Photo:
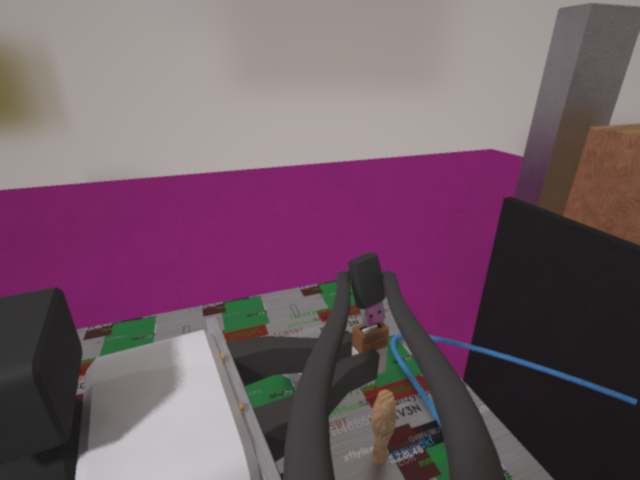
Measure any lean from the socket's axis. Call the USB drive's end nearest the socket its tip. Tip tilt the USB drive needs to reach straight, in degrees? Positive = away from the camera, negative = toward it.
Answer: +5°
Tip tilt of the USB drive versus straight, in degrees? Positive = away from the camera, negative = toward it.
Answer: -5°
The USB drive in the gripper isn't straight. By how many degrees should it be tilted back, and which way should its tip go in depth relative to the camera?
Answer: 5°, tip away from the camera
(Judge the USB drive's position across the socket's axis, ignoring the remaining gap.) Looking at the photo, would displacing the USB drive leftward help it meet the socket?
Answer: Yes
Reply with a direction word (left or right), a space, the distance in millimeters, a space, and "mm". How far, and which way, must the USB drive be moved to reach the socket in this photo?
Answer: left 1.8 mm
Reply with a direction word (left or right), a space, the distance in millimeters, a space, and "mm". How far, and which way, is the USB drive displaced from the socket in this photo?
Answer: right 1.8 mm
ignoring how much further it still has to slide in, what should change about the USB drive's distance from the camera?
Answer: make it farther
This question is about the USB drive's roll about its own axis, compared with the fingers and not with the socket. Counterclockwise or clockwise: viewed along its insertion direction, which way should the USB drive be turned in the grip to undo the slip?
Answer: It should be turned clockwise in the grip.
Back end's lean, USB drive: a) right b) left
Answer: b
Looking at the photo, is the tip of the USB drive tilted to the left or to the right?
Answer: To the right.
